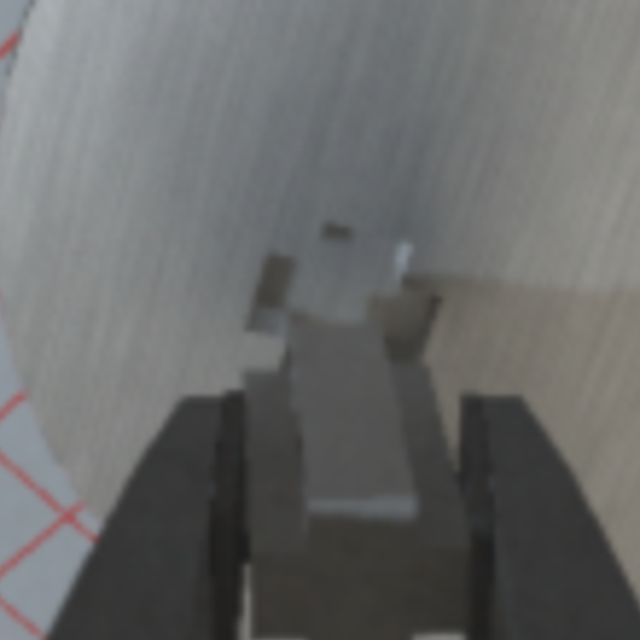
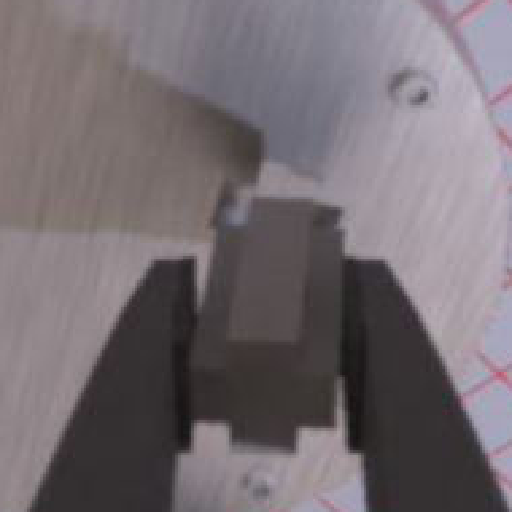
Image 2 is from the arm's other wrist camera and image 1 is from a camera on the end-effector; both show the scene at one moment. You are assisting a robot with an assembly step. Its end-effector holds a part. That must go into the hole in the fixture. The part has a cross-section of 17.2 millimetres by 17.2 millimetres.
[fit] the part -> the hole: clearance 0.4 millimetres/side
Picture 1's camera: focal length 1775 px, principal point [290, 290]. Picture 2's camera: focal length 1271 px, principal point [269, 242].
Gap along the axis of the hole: 13.2 mm
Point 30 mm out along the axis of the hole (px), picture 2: [273, 348]

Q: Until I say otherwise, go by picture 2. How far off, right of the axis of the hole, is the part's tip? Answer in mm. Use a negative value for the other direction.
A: 0.8

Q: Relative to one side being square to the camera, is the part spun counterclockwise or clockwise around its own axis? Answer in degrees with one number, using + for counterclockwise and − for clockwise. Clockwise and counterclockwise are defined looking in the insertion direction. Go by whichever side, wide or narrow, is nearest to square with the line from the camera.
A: 6
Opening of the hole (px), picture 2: [276, 218]
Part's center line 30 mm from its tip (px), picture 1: [361, 590]

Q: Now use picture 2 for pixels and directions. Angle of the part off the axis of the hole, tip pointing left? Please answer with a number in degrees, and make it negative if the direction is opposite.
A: -4

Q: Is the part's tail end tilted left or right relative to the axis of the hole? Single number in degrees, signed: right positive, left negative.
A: -4

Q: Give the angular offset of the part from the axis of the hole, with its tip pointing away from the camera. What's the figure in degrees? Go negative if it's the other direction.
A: 0
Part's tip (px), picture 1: [335, 405]

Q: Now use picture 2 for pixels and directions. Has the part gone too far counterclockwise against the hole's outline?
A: Yes

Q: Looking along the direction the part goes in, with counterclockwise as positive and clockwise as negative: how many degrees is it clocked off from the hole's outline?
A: 16°
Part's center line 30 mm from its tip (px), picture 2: [263, 396]
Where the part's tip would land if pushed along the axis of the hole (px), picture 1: [335, 342]

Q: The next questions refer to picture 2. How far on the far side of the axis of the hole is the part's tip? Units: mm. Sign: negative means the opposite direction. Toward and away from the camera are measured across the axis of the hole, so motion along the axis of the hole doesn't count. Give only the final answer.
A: -3.2

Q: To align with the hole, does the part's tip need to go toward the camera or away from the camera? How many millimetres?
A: Away, 3.2 mm
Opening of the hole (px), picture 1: [343, 313]
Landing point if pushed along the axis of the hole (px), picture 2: [281, 199]
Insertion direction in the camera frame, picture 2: [0.01, -0.56, 0.83]
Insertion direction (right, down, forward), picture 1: [0.02, -0.42, 0.91]
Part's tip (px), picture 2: [281, 251]
